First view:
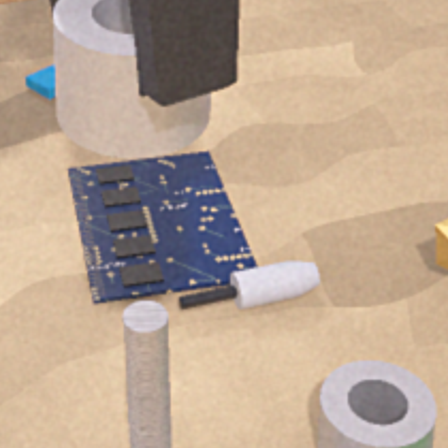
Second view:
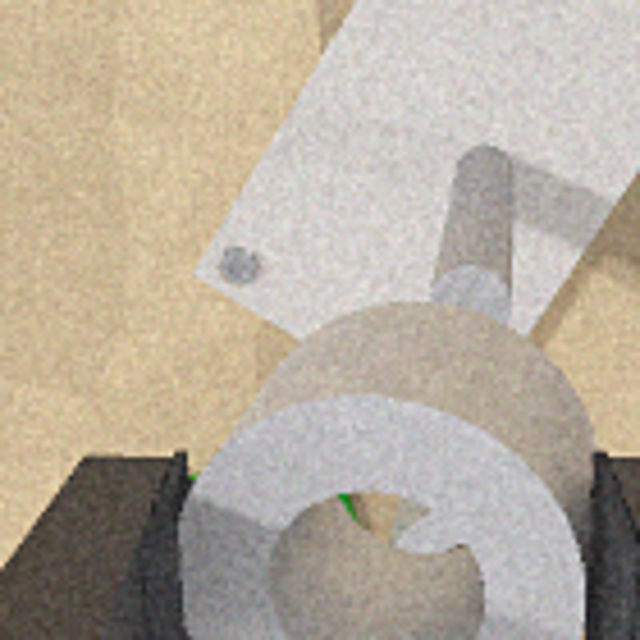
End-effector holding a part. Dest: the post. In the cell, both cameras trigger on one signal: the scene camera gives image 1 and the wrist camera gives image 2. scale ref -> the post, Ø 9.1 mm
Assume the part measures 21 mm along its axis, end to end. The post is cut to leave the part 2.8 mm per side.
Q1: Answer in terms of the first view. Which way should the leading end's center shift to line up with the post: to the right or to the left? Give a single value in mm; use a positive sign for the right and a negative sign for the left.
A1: 0.6
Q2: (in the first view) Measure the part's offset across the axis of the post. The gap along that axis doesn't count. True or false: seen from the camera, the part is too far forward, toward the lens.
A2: True
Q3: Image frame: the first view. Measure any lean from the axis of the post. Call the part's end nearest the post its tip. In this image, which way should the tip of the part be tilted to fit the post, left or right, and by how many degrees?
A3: Right, 2 degrees
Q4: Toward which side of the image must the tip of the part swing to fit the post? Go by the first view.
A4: Right
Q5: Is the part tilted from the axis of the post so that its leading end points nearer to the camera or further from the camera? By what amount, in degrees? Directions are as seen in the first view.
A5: Further, 4°
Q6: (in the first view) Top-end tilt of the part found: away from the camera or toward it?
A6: The top end is tilted 4° toward the camera.
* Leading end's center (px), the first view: (133, 112)
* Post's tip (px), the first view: (145, 316)
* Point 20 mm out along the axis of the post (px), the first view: (142, 234)
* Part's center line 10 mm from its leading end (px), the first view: (133, 65)
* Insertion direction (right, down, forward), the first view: [0.04, 0.92, 0.40]
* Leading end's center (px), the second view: (422, 469)
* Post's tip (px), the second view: (470, 306)
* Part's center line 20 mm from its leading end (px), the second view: (377, 587)
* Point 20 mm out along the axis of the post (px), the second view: (463, 367)
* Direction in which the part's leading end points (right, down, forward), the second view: [0.14, -0.28, 0.95]
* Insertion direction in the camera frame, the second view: [0.05, -0.28, 0.96]
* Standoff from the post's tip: 49.0 mm
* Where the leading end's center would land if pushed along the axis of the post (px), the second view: (451, 290)
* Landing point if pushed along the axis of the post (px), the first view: (142, 325)
